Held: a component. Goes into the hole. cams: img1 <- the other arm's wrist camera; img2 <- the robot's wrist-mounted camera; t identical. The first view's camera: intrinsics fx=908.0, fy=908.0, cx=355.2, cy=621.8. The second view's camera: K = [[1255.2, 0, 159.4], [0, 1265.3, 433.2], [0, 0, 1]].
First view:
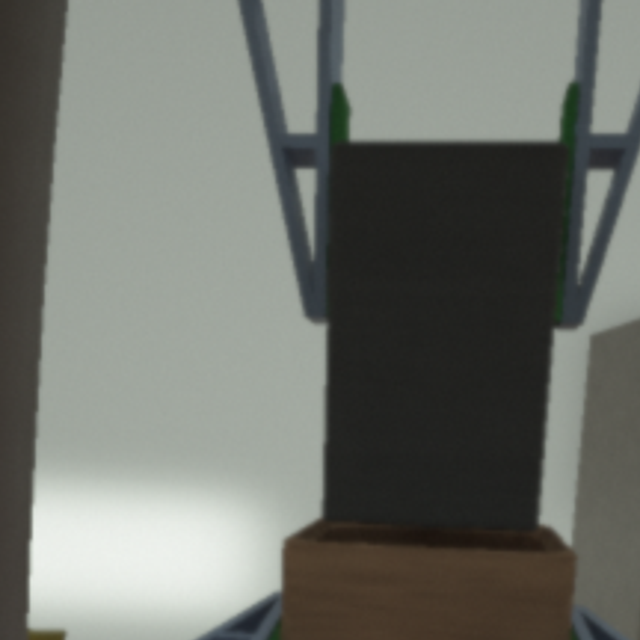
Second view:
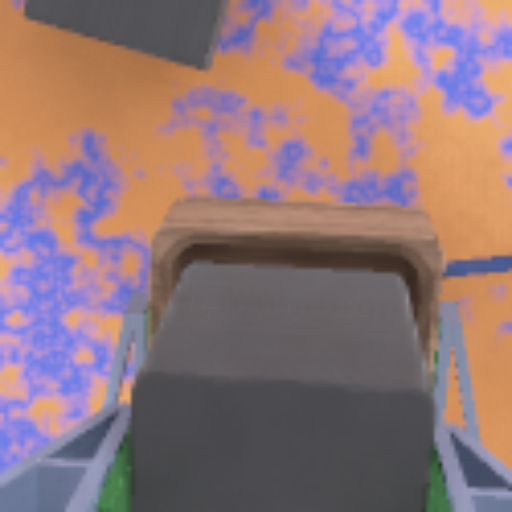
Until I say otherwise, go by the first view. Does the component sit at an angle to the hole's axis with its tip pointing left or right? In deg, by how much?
0 degrees
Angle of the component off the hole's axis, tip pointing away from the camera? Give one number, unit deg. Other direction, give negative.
1
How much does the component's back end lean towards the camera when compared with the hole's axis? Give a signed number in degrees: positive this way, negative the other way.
1
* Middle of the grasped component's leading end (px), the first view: [432, 515]
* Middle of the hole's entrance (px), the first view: [432, 531]
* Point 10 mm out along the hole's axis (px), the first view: [435, 476]
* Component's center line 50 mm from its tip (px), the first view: [447, 222]
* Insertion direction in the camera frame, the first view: [-0.03, 0.98, 0.21]
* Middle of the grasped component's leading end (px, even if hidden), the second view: [287, 374]
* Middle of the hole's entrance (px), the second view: [288, 372]
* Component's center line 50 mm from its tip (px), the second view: [276, 496]
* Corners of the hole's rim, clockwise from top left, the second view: [169, 244], [424, 257], [401, 495], [163, 478]
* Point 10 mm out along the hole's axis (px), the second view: [286, 391]
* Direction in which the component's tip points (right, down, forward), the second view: [0.12, -0.35, 0.93]
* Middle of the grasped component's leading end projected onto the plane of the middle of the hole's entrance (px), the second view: [287, 369]
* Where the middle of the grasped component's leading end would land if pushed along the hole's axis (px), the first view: [431, 531]
